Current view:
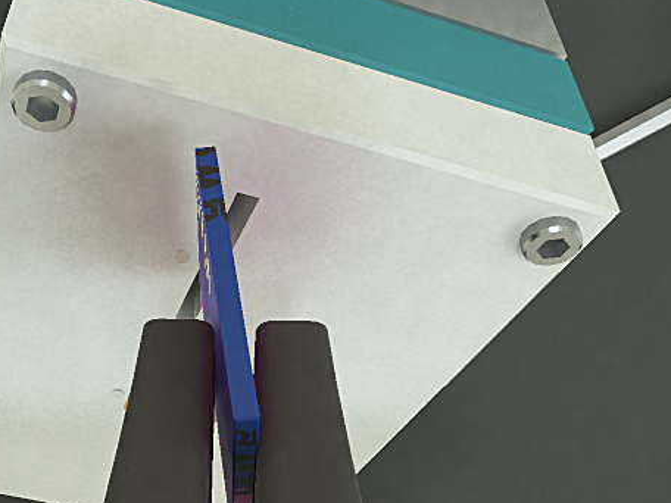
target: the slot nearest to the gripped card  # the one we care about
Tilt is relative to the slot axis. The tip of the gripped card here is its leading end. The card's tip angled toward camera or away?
toward
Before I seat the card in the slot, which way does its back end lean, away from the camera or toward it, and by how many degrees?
Away from the camera, by 2 degrees.
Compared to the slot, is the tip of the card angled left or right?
Left.
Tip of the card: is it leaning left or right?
Left.
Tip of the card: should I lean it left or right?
Right.
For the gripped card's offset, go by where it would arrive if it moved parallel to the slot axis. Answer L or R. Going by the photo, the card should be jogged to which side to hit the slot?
R
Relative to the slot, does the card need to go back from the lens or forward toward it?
Back from the lens, 10.0 mm.
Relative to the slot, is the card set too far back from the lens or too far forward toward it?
Too far forward toward the lens, 10.0 mm.
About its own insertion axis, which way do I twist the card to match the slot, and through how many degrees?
Clockwise, through 19 degrees.
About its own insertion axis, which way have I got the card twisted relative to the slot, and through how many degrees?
Counterclockwise, through 19 degrees.
